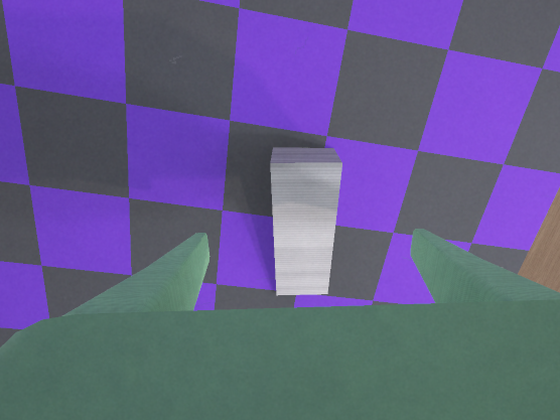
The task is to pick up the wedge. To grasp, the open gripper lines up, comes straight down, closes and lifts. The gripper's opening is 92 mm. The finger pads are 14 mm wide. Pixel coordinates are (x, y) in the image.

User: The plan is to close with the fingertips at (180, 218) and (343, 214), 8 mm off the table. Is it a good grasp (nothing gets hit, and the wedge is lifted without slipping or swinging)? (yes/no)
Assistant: yes
